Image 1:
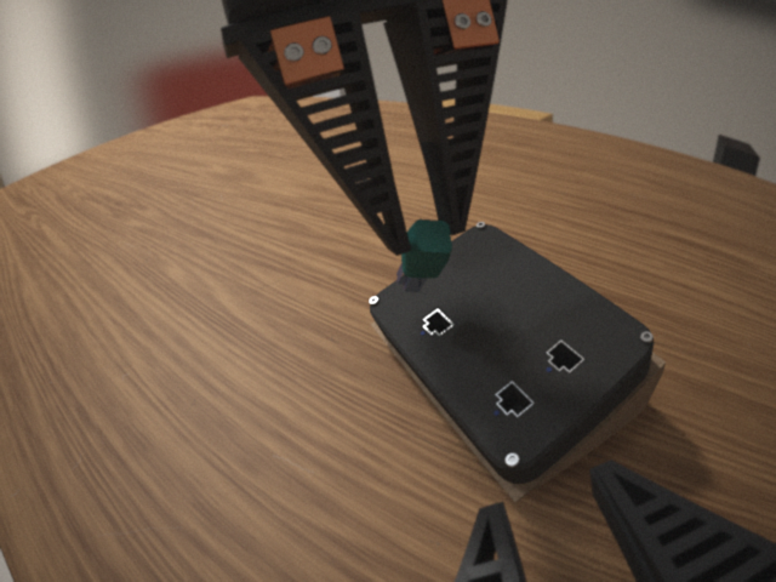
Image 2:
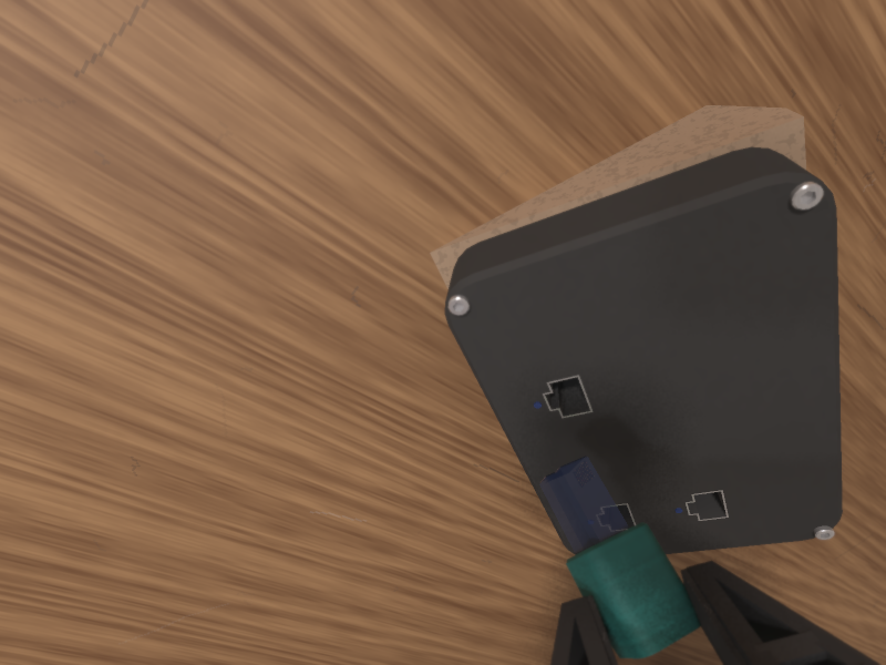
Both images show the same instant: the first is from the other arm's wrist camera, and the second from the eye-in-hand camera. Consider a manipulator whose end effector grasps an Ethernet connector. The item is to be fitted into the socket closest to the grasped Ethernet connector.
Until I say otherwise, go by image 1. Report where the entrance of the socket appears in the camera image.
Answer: [438, 322]

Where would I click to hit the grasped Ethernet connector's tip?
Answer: [410, 279]

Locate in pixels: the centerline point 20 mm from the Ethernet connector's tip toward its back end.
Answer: [423, 254]

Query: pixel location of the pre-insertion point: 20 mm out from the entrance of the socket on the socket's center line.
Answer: [424, 292]

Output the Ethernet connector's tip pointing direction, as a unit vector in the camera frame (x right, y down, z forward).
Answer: [-0.21, 0.44, 0.87]

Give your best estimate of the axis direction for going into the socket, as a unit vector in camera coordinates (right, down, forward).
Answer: [0.36, 0.66, 0.66]

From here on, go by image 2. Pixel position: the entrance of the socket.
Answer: [570, 397]

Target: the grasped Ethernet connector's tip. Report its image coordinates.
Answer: [564, 470]

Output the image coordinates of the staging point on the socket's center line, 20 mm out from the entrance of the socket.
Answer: [577, 459]

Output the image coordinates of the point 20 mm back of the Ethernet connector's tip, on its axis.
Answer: [618, 567]

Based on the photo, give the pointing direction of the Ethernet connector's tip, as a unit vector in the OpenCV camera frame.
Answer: [-0.39, -0.79, 0.48]

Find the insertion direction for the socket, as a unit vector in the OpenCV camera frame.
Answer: [0.14, -0.58, 0.80]

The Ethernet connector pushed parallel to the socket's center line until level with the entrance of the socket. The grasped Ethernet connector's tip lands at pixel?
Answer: [557, 386]

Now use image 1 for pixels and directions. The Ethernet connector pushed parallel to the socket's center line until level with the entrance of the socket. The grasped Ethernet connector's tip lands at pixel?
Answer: [429, 319]

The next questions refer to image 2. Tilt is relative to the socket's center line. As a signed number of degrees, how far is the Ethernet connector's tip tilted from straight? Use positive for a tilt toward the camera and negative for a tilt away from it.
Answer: +29.9°

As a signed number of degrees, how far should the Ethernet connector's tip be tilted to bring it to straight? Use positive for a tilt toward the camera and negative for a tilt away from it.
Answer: -29.9°

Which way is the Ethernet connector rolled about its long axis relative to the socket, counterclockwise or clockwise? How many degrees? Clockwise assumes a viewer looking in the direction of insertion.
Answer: Clockwise, 27.2 deg

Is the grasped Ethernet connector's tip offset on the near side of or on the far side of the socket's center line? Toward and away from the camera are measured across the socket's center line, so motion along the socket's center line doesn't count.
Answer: Near side

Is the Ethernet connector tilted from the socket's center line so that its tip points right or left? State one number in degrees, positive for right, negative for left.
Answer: -24.5
